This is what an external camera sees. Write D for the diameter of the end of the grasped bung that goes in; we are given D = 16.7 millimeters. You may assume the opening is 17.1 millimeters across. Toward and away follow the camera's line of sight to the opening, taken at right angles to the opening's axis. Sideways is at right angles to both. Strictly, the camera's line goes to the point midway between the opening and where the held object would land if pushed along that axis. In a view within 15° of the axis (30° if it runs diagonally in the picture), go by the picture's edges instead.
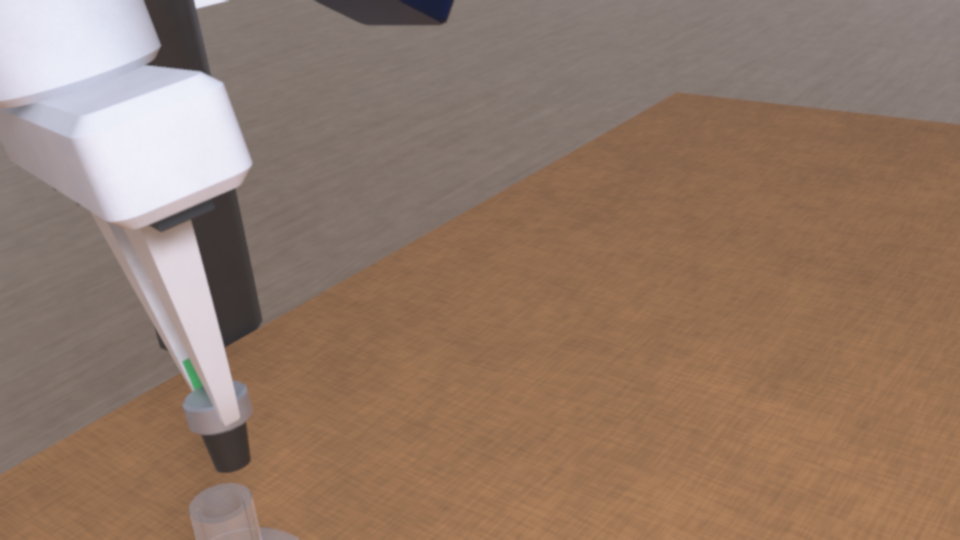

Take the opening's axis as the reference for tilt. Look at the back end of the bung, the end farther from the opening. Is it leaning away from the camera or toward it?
Away
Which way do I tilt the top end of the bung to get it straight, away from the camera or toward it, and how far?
Toward the camera, 7 degrees
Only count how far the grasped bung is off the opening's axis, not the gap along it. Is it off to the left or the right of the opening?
right
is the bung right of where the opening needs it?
yes
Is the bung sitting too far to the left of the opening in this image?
No
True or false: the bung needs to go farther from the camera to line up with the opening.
False
